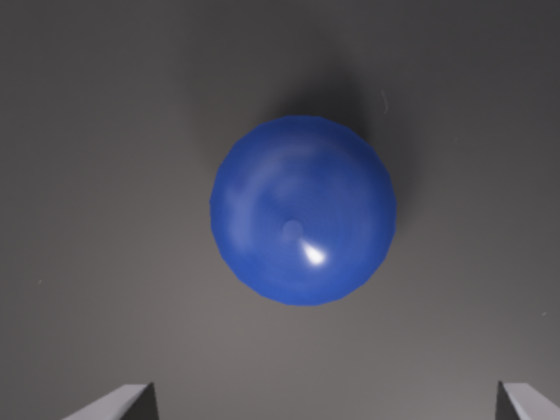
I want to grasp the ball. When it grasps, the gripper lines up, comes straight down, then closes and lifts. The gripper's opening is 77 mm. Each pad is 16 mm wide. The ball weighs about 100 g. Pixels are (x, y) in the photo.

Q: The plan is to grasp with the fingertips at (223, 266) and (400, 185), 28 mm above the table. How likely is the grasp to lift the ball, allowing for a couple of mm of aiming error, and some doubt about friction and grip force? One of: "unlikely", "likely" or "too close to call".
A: likely
